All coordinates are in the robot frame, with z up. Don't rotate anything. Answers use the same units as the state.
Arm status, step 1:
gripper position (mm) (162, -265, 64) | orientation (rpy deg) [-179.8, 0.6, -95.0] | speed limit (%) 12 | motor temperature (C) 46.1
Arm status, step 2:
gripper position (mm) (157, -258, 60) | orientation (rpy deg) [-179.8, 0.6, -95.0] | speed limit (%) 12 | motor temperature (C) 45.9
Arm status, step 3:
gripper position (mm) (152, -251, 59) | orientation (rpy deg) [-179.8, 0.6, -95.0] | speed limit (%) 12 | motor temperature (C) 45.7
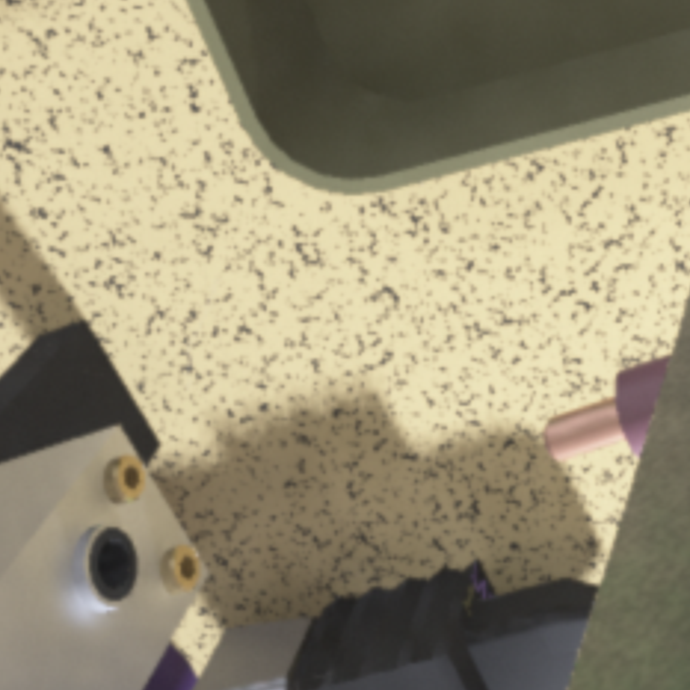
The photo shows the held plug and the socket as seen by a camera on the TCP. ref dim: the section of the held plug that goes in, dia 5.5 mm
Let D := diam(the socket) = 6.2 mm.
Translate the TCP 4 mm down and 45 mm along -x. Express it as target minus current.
(-45, 0, -4)
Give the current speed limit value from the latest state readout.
12%
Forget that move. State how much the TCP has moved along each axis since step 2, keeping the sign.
(-5, 7, -1)
